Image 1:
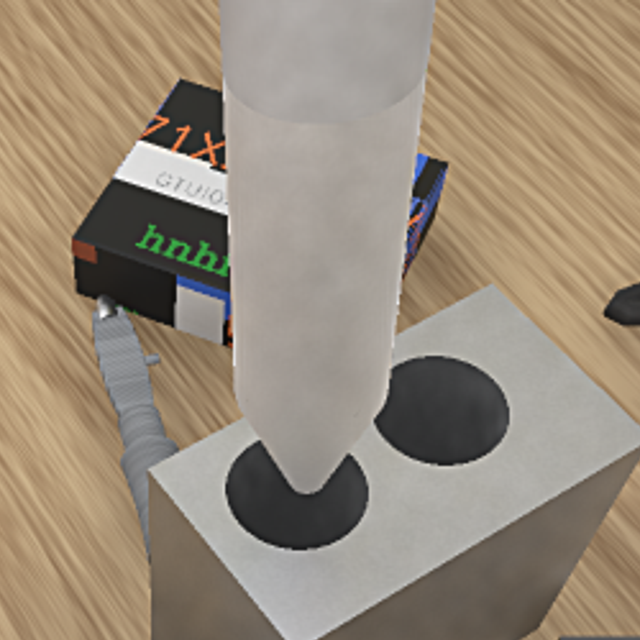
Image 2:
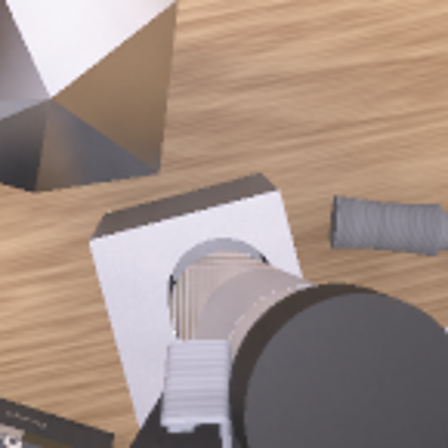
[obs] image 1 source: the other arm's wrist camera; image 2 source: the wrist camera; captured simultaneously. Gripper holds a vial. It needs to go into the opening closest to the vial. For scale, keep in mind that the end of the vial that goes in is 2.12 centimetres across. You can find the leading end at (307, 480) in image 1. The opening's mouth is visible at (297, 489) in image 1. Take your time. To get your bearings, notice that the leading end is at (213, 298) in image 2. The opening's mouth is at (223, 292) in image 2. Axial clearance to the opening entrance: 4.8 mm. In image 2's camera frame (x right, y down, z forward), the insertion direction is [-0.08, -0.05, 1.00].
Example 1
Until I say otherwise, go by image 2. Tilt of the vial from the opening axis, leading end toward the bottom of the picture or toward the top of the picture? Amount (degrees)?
3° down

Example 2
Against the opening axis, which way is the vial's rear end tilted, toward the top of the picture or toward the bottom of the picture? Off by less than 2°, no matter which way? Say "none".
up

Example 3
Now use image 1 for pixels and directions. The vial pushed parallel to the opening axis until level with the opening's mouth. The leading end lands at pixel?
(303, 499)

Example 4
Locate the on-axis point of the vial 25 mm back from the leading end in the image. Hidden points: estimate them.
(312, 351)

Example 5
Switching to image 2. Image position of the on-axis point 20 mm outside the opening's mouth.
(226, 308)

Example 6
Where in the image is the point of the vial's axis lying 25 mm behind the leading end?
(230, 311)

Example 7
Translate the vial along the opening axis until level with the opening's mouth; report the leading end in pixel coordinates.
(212, 294)

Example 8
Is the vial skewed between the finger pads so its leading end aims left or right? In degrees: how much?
9° left

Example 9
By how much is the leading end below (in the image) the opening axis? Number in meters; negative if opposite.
+0.0003

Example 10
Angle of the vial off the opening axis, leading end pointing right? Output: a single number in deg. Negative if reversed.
-6

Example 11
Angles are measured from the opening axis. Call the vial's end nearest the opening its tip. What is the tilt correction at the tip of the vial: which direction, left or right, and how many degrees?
Right, 6°

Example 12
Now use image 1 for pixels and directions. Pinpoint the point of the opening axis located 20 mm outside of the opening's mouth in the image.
(312, 401)

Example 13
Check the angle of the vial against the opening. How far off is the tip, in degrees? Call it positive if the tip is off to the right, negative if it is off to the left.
+6°

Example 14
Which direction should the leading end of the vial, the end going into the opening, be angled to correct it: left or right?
left
